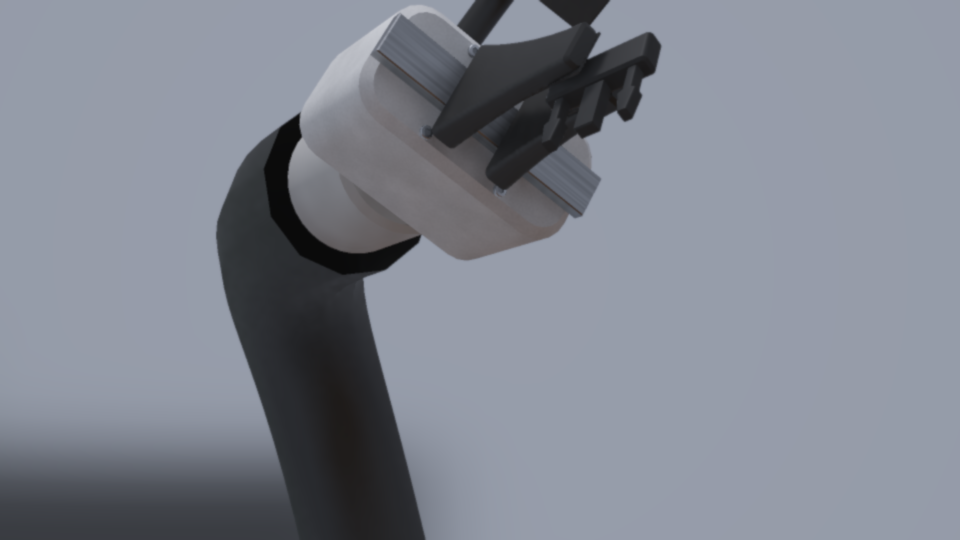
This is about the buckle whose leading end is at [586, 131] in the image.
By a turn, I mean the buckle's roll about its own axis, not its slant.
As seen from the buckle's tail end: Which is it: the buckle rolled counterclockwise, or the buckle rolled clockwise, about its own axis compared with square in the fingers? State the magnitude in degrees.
counterclockwise, 13°
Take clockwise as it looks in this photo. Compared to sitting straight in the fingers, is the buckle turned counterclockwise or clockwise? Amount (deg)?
clockwise, 13°
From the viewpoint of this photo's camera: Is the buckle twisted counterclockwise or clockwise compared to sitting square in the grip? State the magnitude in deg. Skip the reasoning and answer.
clockwise, 13°
